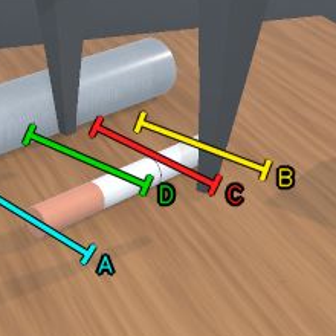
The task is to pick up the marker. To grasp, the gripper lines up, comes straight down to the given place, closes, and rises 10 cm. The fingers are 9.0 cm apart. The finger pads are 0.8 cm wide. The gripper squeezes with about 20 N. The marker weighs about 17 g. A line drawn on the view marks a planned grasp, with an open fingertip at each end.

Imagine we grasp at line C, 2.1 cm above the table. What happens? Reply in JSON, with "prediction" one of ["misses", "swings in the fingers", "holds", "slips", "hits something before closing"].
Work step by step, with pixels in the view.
Open fingertips: (95, 126) and (214, 185)
Way in: clear.
Between the pads: nothing. They close 0.5 cm short of it.
Answer: {"prediction": "misses"}
